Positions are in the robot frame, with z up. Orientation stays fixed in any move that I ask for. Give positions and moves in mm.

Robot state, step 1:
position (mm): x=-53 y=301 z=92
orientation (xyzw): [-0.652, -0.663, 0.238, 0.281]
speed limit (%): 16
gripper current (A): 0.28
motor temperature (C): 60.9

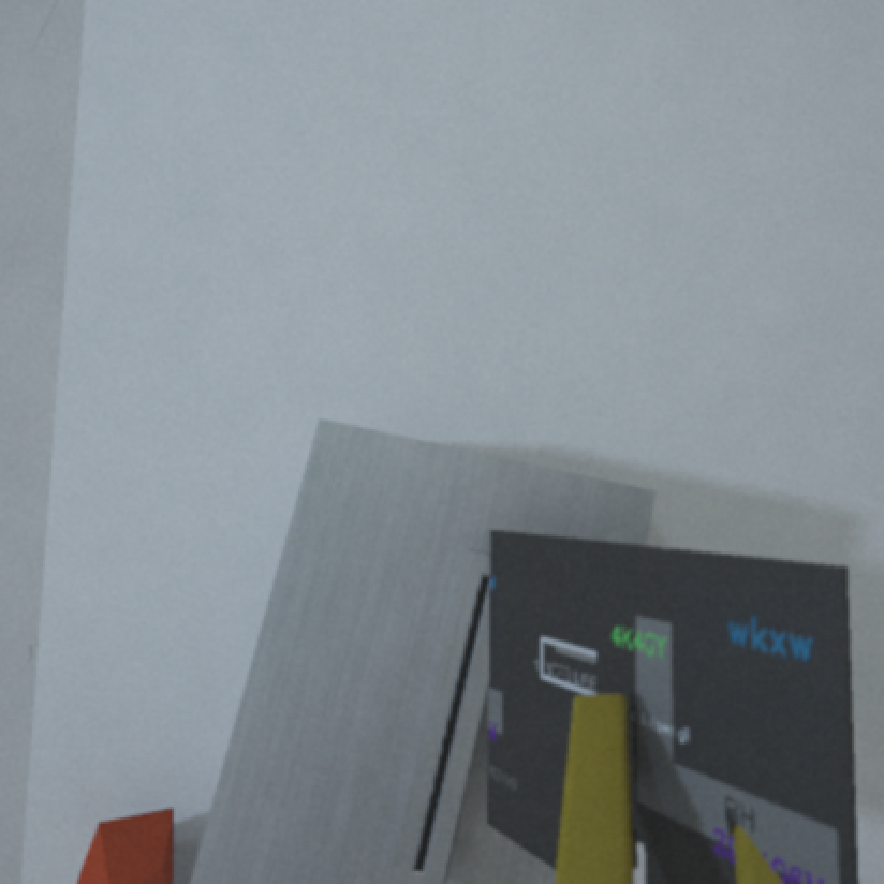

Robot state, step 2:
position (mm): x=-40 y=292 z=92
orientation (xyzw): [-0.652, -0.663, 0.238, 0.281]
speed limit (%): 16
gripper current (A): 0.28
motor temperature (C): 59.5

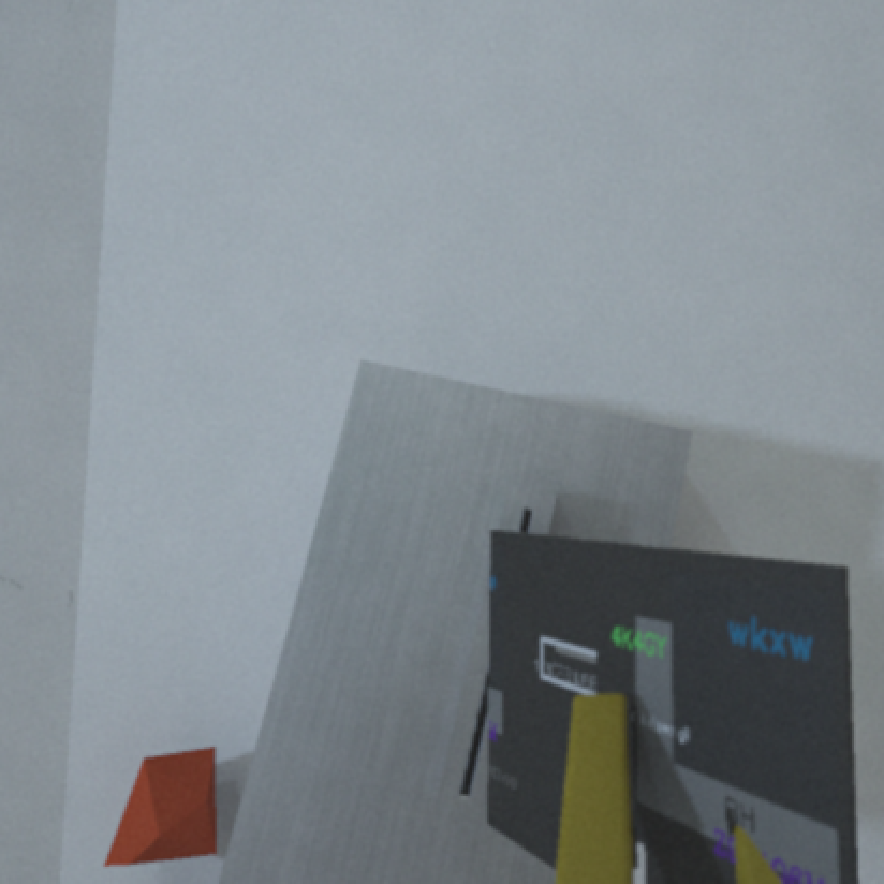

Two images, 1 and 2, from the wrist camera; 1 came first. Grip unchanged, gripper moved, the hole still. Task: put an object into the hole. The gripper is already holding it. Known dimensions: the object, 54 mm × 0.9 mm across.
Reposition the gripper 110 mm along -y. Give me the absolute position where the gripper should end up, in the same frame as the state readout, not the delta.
x=-40 y=182 z=92
